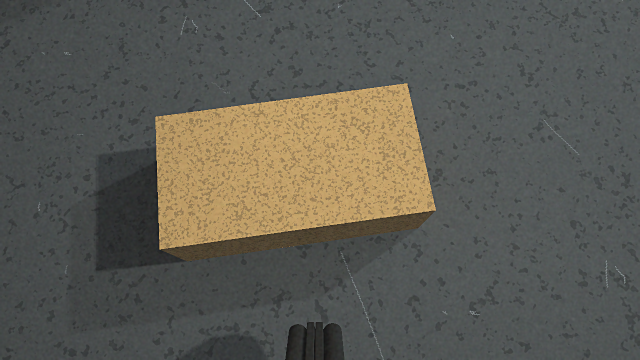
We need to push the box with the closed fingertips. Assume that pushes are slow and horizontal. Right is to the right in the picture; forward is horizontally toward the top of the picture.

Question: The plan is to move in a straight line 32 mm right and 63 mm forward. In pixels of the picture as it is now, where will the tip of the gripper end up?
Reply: (413, 153)

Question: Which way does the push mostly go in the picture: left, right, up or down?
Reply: up

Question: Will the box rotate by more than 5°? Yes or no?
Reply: Yes

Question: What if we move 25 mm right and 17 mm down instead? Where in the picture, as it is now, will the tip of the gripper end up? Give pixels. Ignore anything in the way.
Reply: (393, 352)

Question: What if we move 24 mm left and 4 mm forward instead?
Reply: (234, 339)

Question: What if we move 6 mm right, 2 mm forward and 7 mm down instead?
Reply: (335, 346)

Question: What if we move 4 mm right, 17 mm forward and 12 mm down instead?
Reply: (328, 297)

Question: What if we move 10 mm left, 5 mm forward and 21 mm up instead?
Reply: (272, 341)
